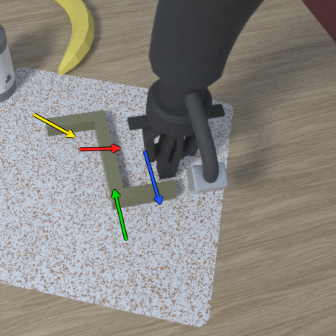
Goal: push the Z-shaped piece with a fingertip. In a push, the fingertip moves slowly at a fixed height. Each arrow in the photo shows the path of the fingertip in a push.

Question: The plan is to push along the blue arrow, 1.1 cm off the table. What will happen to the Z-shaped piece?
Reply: It slides, and turns clockwise by about 10° (seen from above).
